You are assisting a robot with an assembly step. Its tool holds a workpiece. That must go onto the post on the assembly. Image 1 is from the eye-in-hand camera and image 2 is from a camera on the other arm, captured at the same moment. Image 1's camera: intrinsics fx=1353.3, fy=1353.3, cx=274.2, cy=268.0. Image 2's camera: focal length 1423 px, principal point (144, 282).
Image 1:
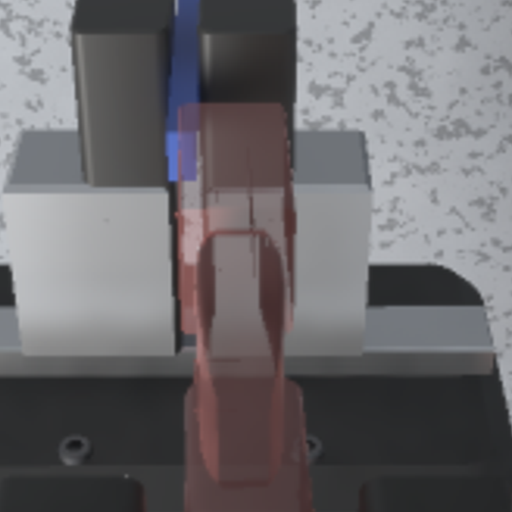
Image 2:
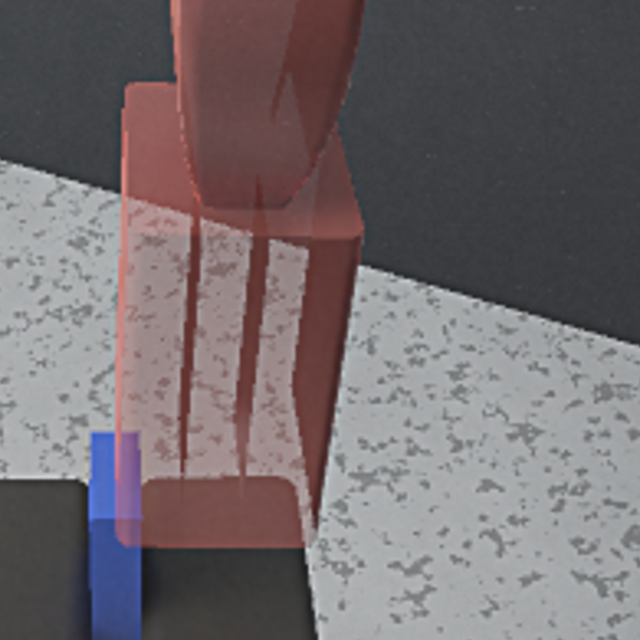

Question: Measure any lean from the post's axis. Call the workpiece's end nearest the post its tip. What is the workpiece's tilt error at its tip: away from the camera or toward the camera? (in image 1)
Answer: The tip is off by 7° away from the camera.

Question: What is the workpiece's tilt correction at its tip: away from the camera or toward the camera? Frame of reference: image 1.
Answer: The tip needs 7° toward the camera.

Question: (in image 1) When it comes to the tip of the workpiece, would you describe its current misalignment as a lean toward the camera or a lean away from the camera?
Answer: Away

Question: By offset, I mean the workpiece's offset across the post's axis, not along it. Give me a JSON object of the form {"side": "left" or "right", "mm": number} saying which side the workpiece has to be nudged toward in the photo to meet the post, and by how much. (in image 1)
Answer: {"side": "left", "mm": 6.4}

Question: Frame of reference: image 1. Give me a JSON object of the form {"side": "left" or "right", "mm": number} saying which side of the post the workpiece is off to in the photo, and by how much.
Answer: {"side": "right", "mm": 6.4}
